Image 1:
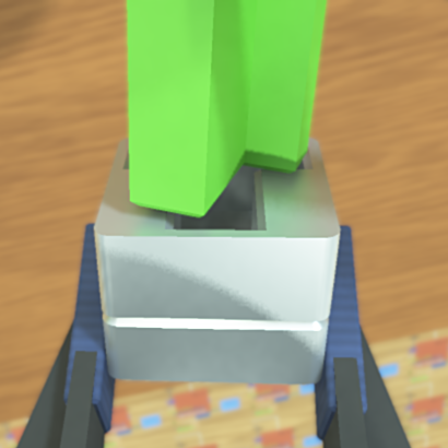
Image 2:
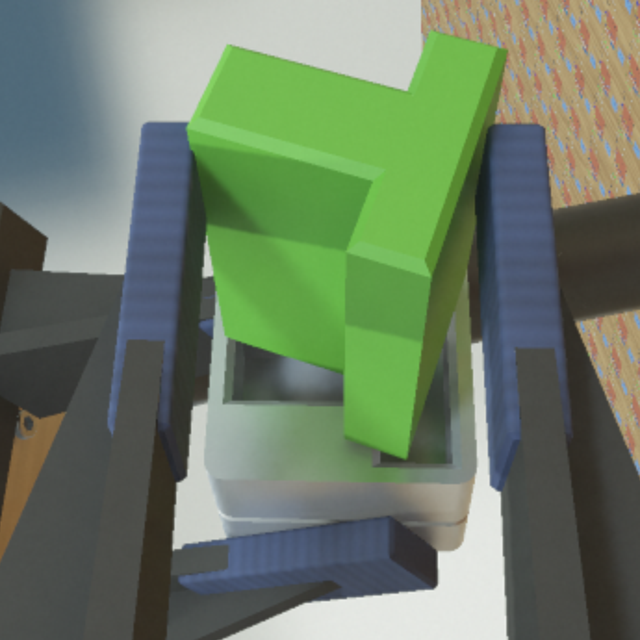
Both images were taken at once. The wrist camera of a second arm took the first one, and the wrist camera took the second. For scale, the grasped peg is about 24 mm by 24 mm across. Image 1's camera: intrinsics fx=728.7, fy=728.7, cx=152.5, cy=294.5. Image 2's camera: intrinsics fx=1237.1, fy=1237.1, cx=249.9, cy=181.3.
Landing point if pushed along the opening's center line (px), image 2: [337, 338]
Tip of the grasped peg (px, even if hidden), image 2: [336, 334]
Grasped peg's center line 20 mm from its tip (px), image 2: [336, 252]
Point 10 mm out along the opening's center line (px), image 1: [217, 110]
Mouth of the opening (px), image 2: [340, 356]

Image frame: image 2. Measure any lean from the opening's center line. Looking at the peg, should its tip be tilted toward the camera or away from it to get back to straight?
toward

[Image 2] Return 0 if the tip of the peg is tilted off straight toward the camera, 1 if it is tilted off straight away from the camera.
1

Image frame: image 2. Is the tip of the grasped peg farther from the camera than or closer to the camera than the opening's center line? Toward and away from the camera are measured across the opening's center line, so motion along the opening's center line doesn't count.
Farther

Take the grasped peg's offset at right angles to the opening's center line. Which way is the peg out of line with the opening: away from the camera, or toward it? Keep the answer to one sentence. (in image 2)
It is out of line away from the camera.
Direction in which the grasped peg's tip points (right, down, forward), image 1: [0.00, 0.83, 0.56]

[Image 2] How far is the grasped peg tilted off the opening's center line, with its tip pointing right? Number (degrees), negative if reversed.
-1
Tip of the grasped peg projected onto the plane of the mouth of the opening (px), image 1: [199, 182]
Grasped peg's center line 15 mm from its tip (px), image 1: [203, 65]

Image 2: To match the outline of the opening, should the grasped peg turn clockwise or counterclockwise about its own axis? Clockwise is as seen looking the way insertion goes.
Counterclockwise

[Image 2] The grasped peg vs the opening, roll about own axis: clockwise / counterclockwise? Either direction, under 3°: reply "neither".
Clockwise
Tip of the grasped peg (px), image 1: [199, 176]
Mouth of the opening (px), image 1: [216, 180]
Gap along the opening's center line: 0.9 mm
